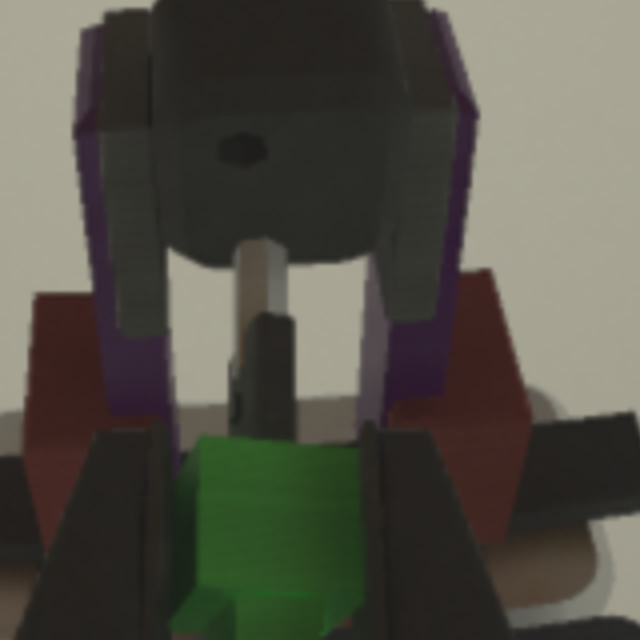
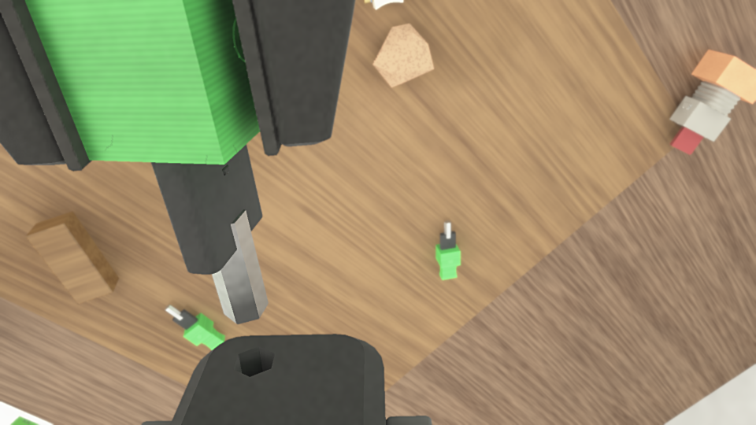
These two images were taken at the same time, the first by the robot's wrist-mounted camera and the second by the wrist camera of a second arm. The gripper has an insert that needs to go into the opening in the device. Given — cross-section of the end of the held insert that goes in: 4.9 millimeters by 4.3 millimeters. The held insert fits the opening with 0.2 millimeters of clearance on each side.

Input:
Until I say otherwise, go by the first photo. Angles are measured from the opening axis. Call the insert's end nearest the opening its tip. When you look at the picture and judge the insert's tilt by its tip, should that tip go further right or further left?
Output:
The tip should go further left.
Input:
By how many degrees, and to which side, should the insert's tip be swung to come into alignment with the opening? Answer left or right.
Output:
4 degrees, left
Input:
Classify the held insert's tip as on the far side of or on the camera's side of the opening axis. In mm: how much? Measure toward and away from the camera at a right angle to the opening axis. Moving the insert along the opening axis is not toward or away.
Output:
Far side, 2.6 mm
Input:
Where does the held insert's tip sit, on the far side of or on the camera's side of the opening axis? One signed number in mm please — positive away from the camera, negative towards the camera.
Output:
2.6
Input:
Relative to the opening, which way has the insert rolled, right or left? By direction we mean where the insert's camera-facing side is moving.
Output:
Right
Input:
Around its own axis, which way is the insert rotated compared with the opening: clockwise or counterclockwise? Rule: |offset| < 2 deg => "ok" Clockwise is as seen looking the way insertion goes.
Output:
Clockwise
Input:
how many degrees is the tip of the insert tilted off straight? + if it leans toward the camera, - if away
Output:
+4°
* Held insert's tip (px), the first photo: (260, 251)
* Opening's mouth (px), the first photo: (243, 150)
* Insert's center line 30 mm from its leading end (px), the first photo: (261, 568)
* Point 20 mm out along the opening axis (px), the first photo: (257, 329)
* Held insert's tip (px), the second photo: (246, 309)
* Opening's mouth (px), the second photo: (254, 361)
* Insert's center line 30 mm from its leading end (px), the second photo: (170, 34)
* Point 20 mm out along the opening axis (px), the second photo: (232, 220)
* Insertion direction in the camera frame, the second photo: [0.01, 0.90, 0.44]
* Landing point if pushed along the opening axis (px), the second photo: (257, 376)
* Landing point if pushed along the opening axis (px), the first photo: (252, 167)
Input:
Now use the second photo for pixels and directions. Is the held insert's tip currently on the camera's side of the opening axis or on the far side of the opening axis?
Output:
Camera's side
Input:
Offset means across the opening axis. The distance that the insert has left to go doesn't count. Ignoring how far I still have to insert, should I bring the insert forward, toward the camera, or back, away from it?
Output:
I should bring it back.
